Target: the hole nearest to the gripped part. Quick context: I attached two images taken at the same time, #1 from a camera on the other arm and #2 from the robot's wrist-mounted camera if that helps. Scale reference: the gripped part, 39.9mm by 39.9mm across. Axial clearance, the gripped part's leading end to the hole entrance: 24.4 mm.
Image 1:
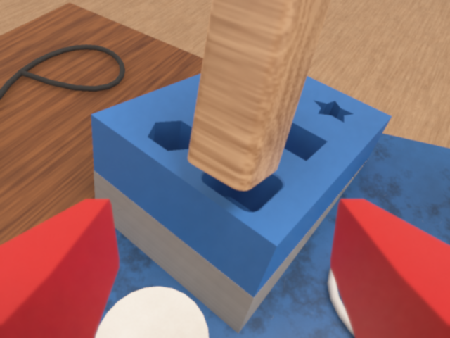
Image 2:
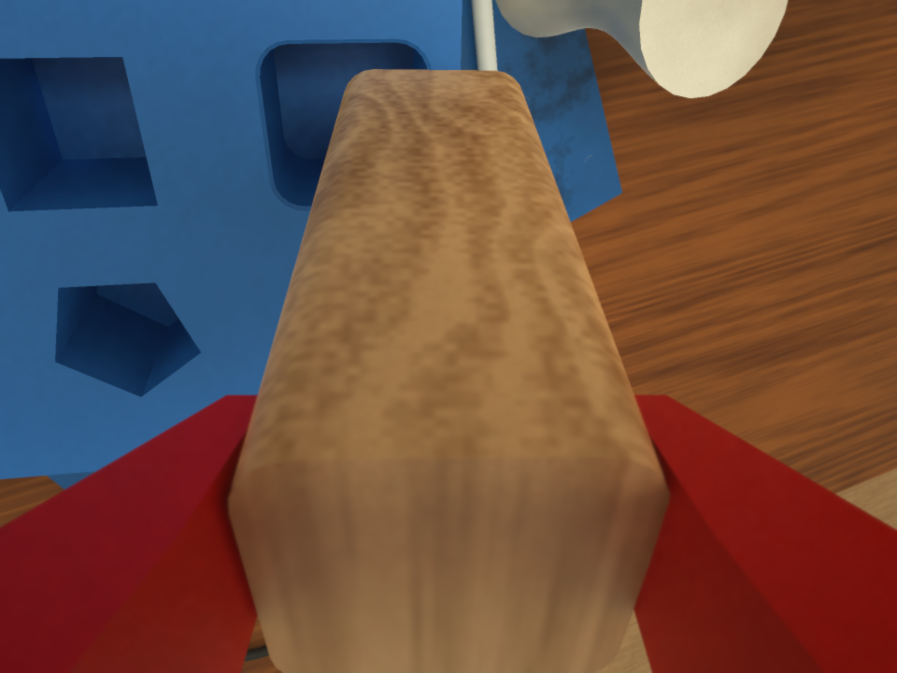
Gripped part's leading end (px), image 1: (233, 162)
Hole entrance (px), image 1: (243, 179)
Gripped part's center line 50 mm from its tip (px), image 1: (254, 74)
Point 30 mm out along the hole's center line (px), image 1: (255, 141)
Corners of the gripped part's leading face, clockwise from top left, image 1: (181, 158), (225, 137), (281, 166), (243, 194)
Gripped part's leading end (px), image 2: (433, 158)
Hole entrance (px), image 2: (348, 130)
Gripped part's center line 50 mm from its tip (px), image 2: (437, 273)
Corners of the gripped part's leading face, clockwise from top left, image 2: (340, 68), (526, 70), (512, 234), (353, 234)
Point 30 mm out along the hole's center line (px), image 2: (350, 169)
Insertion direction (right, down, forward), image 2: [-0.13, -0.54, 0.83]
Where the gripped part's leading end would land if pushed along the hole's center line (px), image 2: (422, 128)
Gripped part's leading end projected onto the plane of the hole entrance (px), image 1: (225, 194)
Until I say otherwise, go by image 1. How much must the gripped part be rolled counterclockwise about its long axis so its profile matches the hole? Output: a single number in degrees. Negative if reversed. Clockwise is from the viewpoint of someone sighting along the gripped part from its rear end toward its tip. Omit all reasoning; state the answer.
0
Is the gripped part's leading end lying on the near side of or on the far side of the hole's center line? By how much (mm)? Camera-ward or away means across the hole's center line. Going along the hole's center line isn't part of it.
Near side, 17.4 mm
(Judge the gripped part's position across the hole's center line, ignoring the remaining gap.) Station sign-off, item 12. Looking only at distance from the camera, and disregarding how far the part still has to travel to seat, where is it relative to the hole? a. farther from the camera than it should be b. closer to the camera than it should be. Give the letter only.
b
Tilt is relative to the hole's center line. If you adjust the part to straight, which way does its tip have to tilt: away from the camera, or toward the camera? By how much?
Away from the camera, 7 degrees
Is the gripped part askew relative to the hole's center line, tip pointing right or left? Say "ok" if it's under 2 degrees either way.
ok
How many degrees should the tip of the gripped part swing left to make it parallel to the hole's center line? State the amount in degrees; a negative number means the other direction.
1
